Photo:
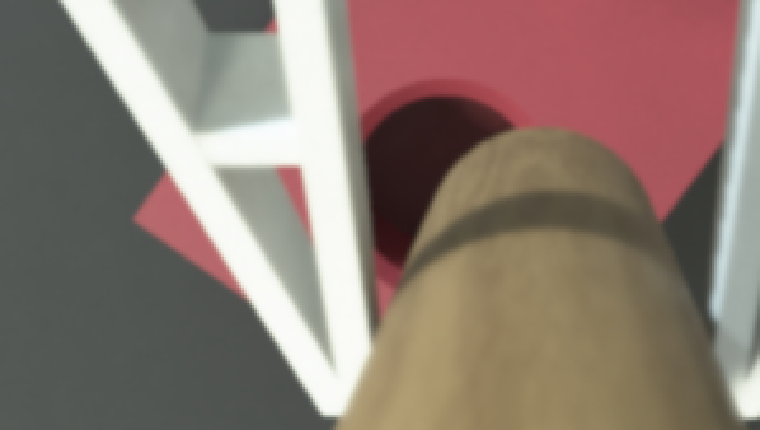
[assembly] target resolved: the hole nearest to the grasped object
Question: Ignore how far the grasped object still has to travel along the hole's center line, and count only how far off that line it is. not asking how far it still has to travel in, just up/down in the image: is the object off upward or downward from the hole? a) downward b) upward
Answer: b
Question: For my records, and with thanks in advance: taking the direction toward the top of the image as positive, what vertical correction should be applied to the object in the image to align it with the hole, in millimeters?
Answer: -2.4 mm
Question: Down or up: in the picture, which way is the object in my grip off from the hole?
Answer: up
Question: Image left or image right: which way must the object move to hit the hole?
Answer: Image left
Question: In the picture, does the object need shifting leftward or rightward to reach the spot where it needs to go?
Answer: It needs shifting leftward.
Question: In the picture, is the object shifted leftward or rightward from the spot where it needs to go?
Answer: It's shifted rightward.
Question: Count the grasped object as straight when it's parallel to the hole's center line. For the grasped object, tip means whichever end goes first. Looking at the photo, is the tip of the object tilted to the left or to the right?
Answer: To the right.
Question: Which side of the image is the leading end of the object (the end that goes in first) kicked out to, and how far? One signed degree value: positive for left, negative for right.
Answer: -4°
